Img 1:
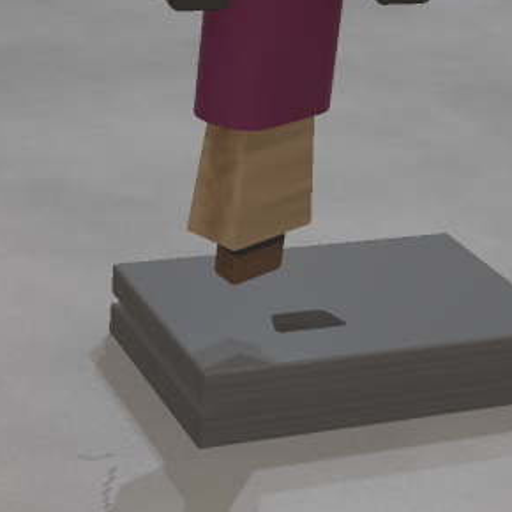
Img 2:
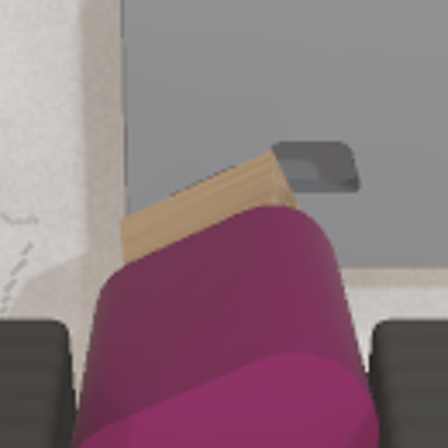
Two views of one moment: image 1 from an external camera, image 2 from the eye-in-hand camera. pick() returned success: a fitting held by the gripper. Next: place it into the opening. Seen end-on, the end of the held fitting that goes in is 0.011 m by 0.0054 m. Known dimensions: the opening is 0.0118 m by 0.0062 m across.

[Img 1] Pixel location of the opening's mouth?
[305, 320]
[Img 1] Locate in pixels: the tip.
[244, 270]
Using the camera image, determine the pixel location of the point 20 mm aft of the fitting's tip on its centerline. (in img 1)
[258, 143]
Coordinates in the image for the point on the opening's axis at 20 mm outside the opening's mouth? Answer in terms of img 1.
[317, 197]
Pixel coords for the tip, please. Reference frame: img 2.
[213, 200]
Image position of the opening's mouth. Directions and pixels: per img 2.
[310, 167]
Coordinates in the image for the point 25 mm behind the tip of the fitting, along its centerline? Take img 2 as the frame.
[216, 293]
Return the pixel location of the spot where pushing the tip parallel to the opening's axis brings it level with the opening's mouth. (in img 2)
[214, 173]
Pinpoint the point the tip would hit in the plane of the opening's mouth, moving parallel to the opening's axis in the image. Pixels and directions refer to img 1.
[239, 329]
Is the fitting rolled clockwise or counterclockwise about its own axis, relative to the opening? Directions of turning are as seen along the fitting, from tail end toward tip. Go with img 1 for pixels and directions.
counterclockwise
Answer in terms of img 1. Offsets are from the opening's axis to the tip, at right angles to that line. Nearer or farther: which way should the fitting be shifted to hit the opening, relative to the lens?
Farther
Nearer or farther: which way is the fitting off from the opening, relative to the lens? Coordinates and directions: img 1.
Nearer
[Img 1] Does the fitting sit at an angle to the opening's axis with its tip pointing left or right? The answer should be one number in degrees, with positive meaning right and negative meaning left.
-1
